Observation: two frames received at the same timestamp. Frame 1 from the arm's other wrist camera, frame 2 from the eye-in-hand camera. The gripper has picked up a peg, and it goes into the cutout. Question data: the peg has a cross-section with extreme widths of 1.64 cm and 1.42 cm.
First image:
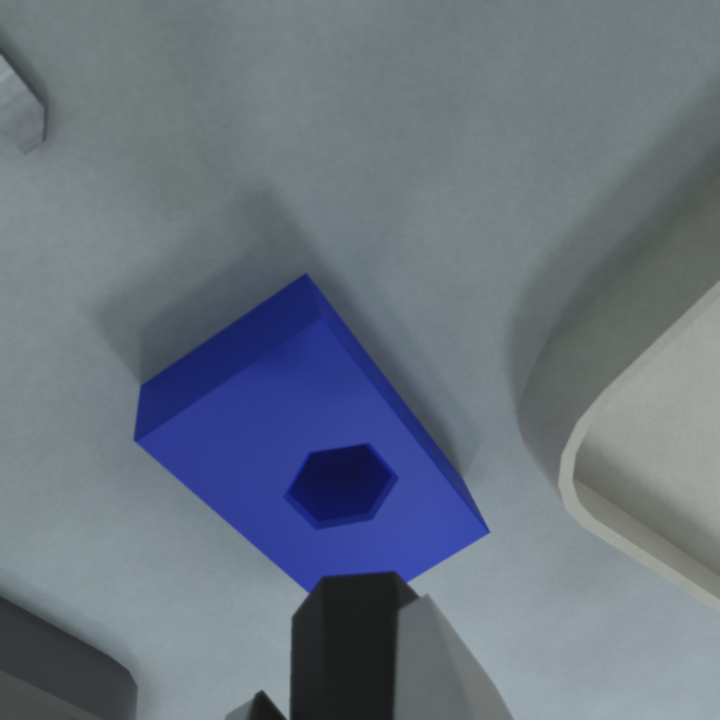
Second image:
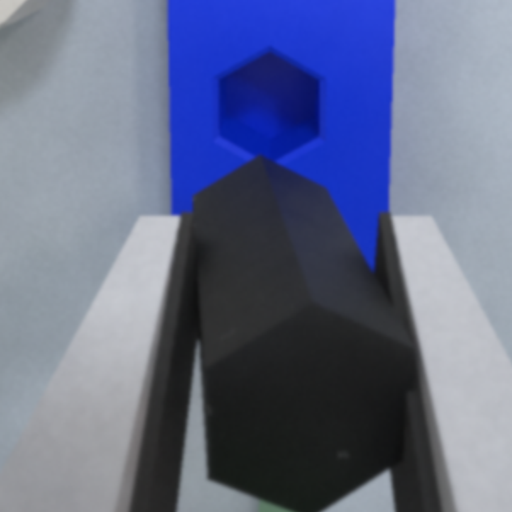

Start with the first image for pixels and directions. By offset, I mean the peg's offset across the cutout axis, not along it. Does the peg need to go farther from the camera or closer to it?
Farther from the camera, by 5 mm.

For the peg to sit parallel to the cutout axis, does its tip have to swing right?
no

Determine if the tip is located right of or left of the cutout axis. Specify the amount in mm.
2 mm left

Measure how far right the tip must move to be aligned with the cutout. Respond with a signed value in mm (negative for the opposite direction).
2

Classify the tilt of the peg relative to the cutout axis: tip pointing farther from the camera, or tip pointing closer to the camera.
closer
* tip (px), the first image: (360, 611)
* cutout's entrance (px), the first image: (341, 487)
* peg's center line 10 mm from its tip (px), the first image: (366, 694)
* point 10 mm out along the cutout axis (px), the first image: (354, 533)
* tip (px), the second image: (260, 227)
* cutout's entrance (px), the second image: (269, 110)
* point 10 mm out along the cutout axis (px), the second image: (267, 130)
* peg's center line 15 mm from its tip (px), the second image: (281, 303)
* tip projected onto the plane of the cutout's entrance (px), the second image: (267, 148)
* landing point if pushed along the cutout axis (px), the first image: (323, 465)

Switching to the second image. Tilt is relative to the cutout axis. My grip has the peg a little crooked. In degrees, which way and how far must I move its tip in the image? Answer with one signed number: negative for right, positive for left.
-9°
